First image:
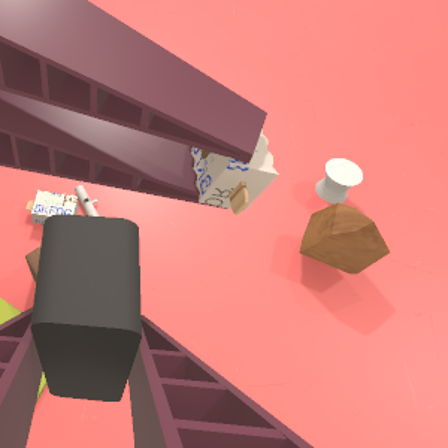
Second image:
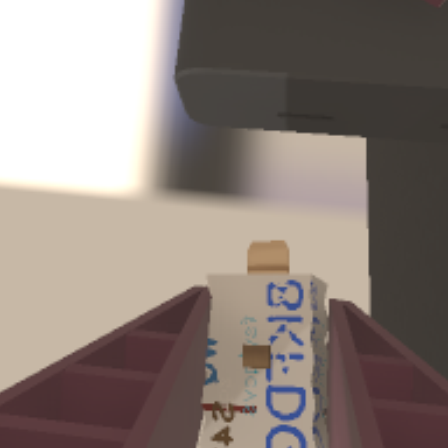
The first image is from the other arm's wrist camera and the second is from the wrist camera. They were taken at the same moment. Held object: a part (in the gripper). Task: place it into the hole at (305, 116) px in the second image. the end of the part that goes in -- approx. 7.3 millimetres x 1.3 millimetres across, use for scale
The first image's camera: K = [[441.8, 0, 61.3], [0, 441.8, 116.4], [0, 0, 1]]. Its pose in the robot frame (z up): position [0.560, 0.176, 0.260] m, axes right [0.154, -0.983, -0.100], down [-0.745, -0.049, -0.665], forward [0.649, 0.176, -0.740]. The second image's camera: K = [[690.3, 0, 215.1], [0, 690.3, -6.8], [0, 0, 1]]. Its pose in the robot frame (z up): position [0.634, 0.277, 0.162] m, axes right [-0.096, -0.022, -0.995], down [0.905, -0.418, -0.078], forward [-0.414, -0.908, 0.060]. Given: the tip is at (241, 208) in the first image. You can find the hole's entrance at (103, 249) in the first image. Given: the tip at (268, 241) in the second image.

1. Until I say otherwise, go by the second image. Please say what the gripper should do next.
Swing the part's rear end 3.4 deg left, pivoting on its tip. Turn it 14.5 deg clockwise, as seen from its rear end. Shift the part 4.7 mm right and 34.5 mm towards the camera. Then push it straight in.
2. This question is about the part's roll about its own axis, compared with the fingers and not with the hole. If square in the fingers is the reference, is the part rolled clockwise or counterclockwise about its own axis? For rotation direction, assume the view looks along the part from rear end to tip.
Counterclockwise
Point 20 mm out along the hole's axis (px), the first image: (105, 182)
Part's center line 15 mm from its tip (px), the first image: (230, 162)
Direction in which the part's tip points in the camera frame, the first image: [-0.09, 0.71, -0.70]
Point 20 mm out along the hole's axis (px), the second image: (299, 273)
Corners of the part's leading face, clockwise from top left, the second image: (251, 241), (284, 240), (285, 241), (253, 242)
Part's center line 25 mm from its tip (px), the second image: (268, 409)
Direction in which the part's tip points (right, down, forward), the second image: [0.04, -0.88, 0.48]
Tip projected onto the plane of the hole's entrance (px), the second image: (272, 176)
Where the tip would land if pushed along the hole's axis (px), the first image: (249, 250)
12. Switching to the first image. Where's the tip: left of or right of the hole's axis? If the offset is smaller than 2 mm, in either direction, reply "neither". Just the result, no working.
Right
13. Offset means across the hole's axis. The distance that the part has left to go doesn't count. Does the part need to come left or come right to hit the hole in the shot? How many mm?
Left, 34.8 mm
